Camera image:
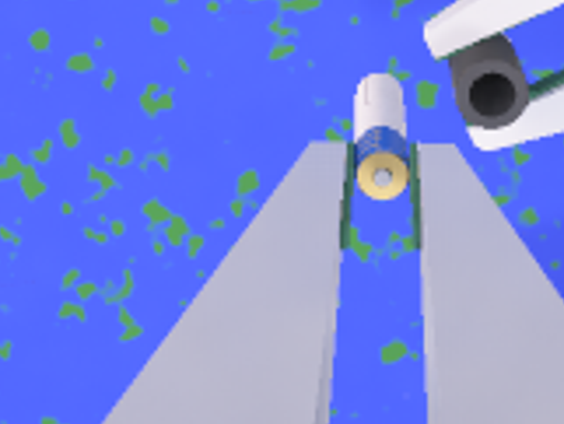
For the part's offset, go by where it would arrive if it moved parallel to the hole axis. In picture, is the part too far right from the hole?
No

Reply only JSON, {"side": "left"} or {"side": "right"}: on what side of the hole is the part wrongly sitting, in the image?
{"side": "left"}

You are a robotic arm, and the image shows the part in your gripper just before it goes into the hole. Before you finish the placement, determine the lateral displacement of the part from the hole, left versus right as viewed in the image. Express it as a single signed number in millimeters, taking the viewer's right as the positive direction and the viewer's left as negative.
-25.5 mm

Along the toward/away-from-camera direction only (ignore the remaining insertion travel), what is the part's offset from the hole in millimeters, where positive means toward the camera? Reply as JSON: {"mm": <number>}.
{"mm": 4.1}

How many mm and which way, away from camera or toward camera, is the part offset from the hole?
4.1 mm toward the camera.

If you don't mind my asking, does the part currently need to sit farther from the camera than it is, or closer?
farther
